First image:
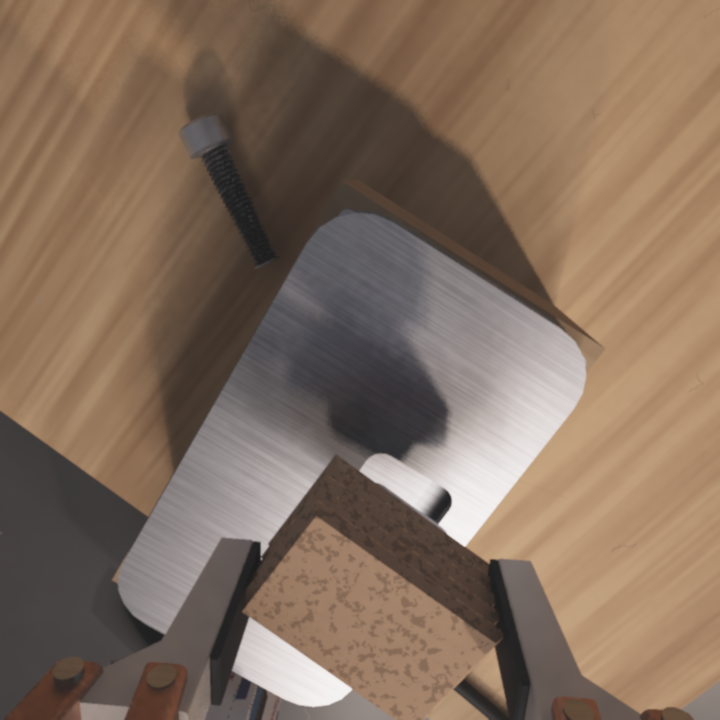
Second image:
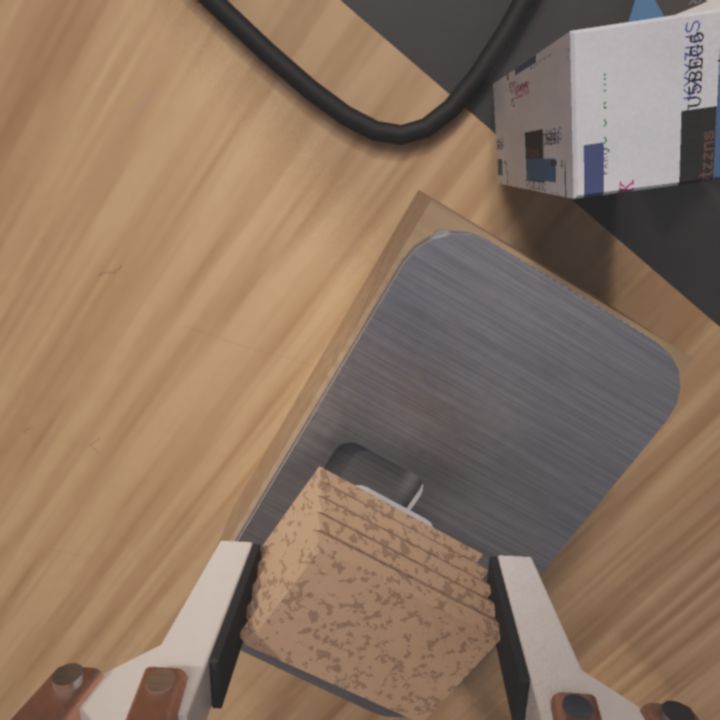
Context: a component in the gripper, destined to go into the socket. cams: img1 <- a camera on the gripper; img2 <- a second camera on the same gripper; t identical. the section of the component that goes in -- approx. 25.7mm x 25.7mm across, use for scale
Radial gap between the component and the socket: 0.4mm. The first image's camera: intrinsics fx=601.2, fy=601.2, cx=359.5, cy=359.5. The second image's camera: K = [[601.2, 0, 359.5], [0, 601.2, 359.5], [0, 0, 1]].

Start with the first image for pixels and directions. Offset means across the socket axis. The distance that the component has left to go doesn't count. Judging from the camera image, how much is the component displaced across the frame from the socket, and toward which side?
1.9 mm toward the left
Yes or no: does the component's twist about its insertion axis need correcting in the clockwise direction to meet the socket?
No
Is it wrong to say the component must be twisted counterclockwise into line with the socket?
No
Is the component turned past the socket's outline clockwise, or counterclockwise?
clockwise
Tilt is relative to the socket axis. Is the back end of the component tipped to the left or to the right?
left
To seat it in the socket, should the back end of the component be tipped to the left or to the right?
right
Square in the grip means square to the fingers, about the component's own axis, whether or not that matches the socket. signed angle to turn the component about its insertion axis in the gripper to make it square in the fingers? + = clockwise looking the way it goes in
-32°
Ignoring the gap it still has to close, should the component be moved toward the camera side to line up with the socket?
No
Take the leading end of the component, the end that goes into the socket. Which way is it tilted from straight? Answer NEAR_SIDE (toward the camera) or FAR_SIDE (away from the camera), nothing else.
FAR_SIDE
